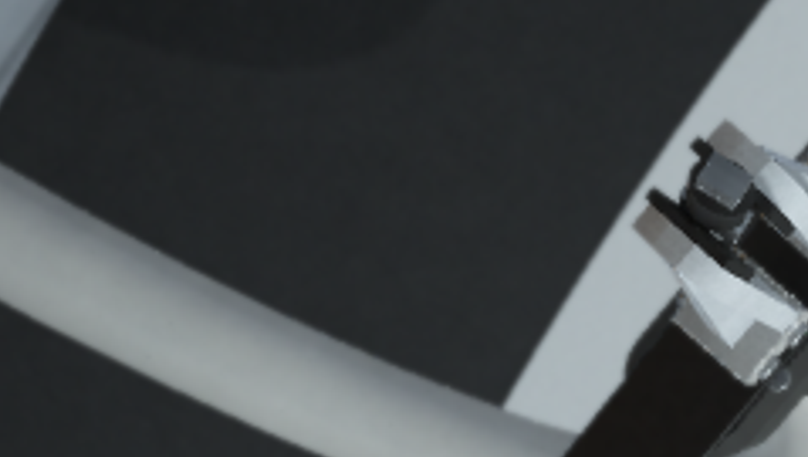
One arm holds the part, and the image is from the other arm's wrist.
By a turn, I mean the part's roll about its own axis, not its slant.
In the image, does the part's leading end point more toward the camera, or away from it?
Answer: toward
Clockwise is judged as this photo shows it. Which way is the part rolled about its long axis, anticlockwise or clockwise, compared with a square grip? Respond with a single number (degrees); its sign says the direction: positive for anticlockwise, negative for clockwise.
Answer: 9
